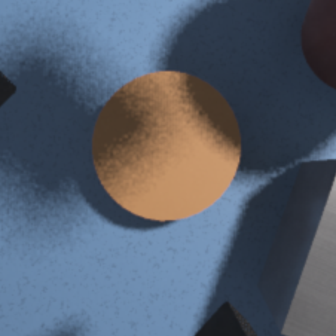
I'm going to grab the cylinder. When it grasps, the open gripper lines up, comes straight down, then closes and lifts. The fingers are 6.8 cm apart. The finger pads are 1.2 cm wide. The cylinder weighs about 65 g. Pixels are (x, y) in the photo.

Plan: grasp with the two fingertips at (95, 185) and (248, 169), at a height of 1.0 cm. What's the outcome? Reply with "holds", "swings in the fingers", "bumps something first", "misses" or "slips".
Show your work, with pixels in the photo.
Way in: clear.
The fingers overlap it by 1.4 cm from their tips.
Width at the pads: 5.9 cm
Once gripped, the pads press on it about 15° from head-on.
Weight: about 65 g
Center of mass: (168, 145), 1.4 cm horizontally from the middle of where it's gripped
The pads can hold that.
Answer: holds
